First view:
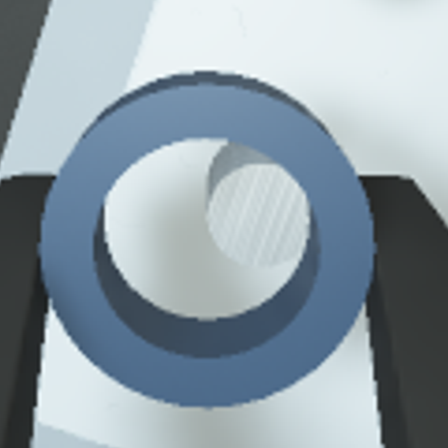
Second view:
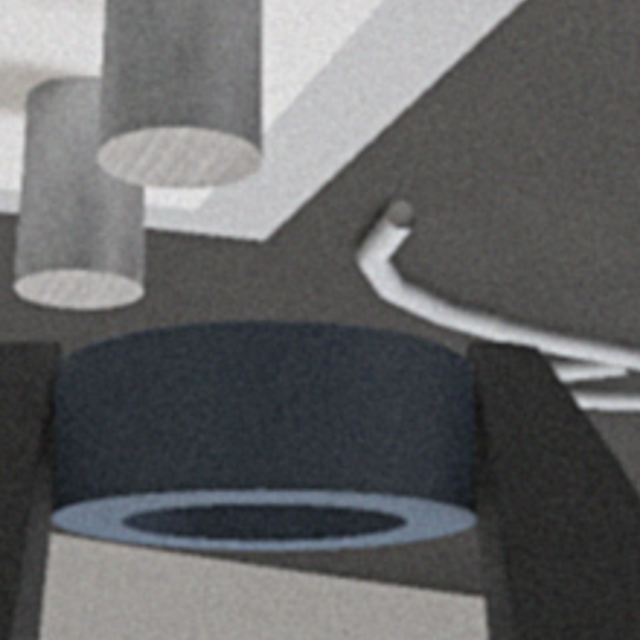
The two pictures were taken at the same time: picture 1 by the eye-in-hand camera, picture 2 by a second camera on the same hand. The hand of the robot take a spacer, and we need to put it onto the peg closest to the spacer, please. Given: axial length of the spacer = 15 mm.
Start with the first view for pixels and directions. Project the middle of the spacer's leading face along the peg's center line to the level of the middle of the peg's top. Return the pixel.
[206, 188]

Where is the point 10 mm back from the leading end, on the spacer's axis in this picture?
[206, 240]

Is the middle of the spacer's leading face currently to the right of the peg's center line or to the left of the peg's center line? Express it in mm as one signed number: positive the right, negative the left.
-8

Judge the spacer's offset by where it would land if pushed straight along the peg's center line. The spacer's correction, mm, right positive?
8 mm

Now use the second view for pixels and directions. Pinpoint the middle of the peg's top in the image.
[179, 160]

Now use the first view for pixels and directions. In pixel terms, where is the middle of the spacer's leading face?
[206, 221]

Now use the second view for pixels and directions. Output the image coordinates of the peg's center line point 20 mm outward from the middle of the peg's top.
[176, 358]

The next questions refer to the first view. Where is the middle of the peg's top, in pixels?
[261, 216]

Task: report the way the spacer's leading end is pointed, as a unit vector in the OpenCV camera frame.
[0.02, -0.19, 0.98]

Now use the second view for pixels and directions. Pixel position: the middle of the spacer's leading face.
[264, 374]

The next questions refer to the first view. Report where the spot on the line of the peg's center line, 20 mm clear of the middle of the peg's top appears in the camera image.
[268, 251]

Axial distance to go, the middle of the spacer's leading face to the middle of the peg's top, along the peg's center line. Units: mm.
21 mm

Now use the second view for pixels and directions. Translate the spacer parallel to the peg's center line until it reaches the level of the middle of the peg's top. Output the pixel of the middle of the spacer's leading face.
[264, 176]

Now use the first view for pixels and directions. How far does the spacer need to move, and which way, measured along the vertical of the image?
4 mm toward the bottom

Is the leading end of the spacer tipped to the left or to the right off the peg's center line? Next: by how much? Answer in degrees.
0°

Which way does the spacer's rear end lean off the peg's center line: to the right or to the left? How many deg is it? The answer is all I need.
0°

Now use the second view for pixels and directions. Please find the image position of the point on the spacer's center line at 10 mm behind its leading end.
[264, 477]
